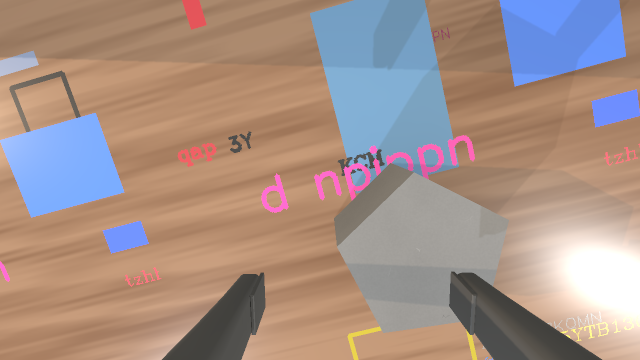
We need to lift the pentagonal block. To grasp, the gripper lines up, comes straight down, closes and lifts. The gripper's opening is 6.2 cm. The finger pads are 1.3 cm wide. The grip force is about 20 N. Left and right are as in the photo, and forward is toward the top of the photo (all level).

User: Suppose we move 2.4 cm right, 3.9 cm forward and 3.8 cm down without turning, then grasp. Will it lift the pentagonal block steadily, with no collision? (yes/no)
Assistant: no

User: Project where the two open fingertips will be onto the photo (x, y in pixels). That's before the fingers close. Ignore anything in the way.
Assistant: (333, 165) and (475, 163)

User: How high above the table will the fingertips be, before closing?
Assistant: 1.4 cm

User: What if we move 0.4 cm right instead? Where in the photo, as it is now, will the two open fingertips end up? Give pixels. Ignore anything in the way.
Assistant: (276, 289) and (461, 288)
